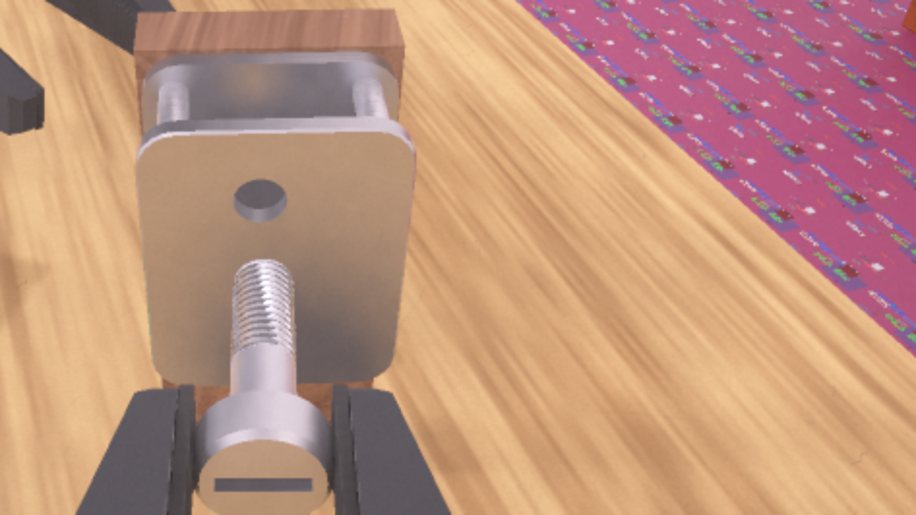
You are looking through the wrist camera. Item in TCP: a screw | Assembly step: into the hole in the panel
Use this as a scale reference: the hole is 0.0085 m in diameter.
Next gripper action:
Swing the screw's tail end 4° away from the camera, pivoting on its tip. Move the screw 6.5 mm away from the camera. Then slide it straight in.

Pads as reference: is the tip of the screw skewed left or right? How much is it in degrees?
0°

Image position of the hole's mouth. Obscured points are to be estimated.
[260, 201]

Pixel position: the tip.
[263, 281]

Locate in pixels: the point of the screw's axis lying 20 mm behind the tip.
[263, 386]

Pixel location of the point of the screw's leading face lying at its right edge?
[292, 280]

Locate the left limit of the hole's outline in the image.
[233, 202]

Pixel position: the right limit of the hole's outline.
[287, 199]

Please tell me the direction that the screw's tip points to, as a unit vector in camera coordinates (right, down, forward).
[0.00, -0.57, 0.82]

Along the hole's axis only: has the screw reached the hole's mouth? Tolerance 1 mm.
No

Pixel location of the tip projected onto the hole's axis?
[266, 316]

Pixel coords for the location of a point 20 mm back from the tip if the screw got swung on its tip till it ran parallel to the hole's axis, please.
[269, 394]

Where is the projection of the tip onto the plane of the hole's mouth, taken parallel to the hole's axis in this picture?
[256, 167]
